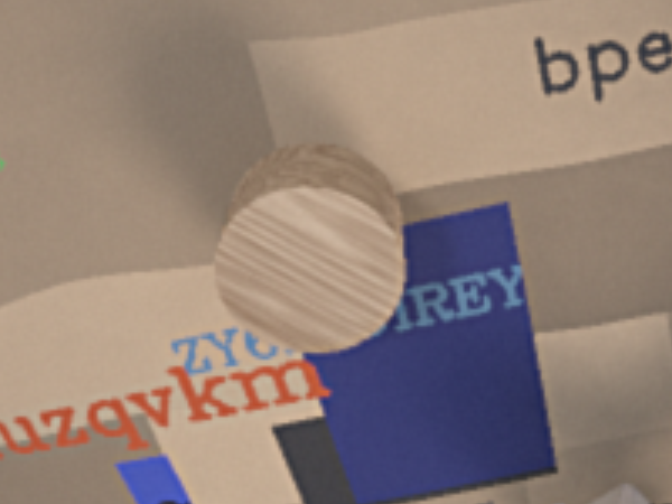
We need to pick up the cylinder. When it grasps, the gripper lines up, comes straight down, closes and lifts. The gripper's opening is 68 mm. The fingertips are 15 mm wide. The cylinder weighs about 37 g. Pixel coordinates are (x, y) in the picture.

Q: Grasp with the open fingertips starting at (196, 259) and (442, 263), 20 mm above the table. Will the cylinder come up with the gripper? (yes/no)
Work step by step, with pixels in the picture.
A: Way in: clear.
The fingers overlap it by 11 mm from their tips.
Width at the pads: 50 mm
Once gripped, the pads press on it head-on.
Weight: about 37 g
Center of mass: (312, 247), 2 mm horizontally from the middle of where it's gripped
The pads can hold that.
Answer: yes
